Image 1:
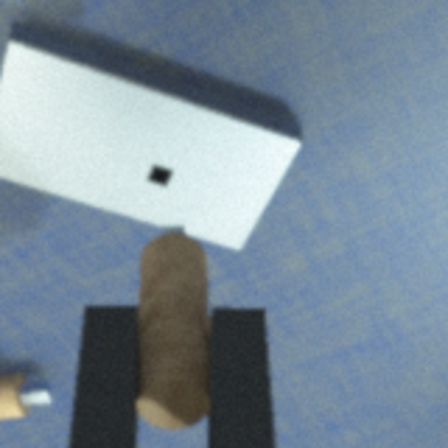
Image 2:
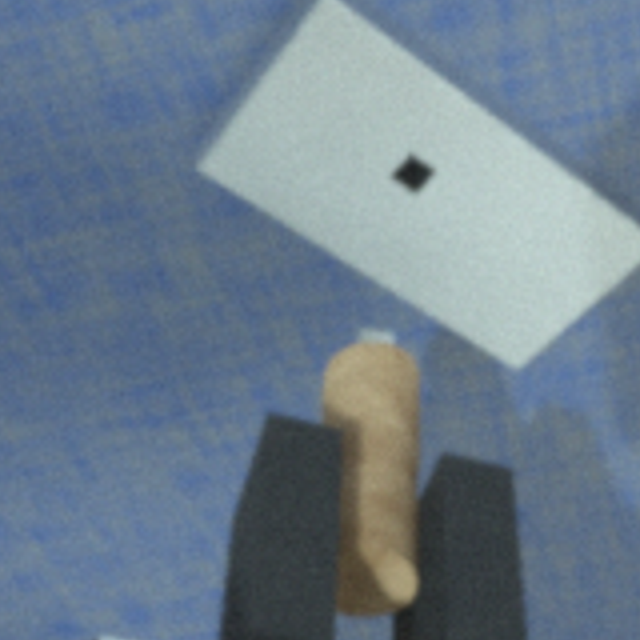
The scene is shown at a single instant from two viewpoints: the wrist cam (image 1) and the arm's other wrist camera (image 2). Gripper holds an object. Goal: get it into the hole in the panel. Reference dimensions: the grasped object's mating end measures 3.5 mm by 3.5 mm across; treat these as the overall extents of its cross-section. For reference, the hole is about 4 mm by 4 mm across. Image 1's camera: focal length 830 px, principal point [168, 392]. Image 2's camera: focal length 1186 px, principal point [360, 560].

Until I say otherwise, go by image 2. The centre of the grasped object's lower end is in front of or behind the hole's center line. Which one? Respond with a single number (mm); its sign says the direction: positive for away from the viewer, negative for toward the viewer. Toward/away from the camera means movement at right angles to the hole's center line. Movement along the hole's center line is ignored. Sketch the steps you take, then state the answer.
Image 2: tip at [373, 342], hole at [413, 174]
Image 1: tip at [173, 233], hole at [160, 175]
Let g be the gap along the axis, d the offset away from image 2's camera, and s the offset to the right in image 2
s ≈ -4.5 mm
In image 2 it looks 17.1 mm out along the axis: 0.54 g + 0.84 d + 0.02 s = 17.1
In image 1 it looks 8.4 mm out along the axis: 0.59 g - 0.76 d + 0.28 s = 8.4
Solving: g = 23.4 mm, d = 5.4 mm
Answer: +5.4

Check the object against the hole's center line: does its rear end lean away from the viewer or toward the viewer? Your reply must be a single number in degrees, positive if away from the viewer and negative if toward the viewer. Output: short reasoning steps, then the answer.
If it were straight, the object would be seen about 40° from end-on
It's seen about 40° from end-on
Its rear end leans 40 - 40 = 0°
Answer: 0
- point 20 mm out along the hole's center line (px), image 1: [157, 250]
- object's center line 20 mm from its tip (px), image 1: [173, 328]
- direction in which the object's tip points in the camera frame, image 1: [0.00, -0.78, 0.63]
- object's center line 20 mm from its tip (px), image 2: [368, 476]
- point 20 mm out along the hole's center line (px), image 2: [415, 281]
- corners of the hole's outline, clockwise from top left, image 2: [410, 152], [437, 171], [416, 195], [389, 177]
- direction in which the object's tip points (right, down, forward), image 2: [0.03, -0.77, 0.64]
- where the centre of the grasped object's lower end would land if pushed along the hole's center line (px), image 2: [375, 214]
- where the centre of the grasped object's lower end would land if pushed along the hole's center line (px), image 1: [175, 143]

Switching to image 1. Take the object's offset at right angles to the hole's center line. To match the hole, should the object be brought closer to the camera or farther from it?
Farther

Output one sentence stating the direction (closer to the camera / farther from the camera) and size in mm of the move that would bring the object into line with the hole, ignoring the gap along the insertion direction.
Move it 6.6 mm farther from the camera.
